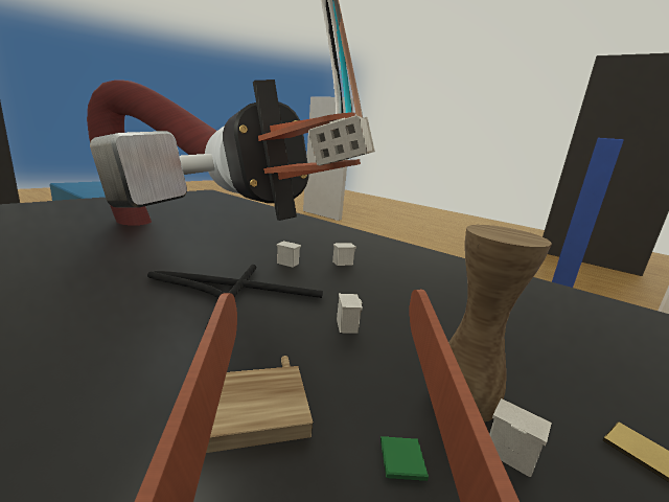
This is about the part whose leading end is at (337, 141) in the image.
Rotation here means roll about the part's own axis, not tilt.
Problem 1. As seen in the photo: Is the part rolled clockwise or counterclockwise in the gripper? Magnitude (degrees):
counterclockwise, 7°
